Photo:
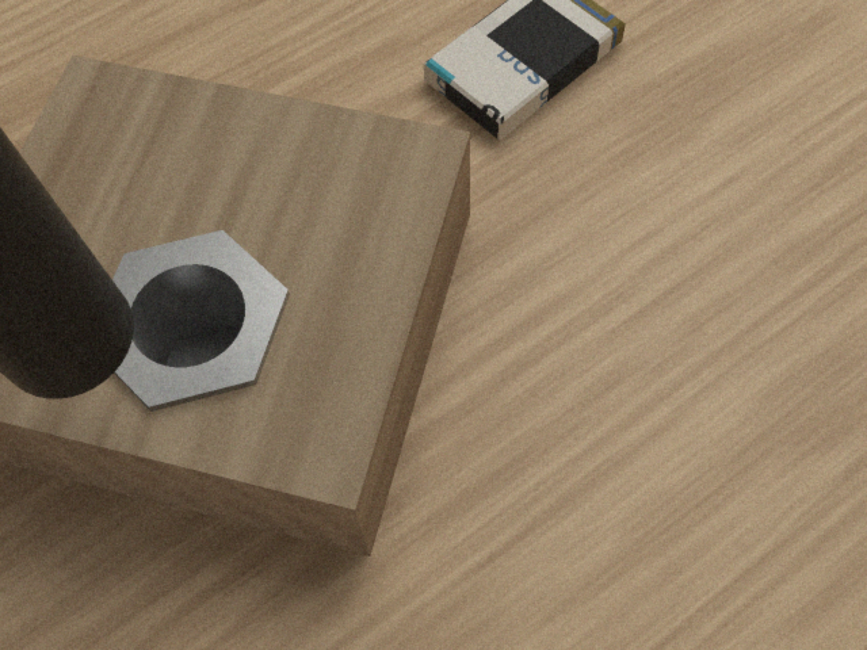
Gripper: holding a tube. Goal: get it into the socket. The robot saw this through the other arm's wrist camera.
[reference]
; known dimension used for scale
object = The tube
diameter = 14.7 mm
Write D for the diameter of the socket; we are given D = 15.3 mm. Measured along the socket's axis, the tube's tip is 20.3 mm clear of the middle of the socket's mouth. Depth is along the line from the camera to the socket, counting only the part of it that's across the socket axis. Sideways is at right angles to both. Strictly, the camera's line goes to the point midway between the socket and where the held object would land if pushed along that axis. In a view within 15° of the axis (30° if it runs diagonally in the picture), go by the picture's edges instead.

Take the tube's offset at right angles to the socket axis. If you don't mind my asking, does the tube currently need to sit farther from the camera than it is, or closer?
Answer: farther
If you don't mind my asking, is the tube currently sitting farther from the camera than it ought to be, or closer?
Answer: closer
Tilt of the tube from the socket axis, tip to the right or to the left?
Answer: right
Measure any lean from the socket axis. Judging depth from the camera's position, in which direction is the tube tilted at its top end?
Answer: Toward the camera's position
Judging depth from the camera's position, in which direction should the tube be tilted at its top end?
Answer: Away from the camera's position
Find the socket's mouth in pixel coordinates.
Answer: (187, 314)
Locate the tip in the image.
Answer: (66, 334)
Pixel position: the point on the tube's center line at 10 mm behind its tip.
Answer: (28, 294)
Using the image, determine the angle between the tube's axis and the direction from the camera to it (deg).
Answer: 32
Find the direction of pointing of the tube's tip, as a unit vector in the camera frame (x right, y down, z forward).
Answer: [0.04, 0.41, 0.91]
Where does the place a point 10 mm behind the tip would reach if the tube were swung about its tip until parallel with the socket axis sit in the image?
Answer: (31, 289)
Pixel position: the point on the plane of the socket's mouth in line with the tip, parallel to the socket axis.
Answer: (122, 407)
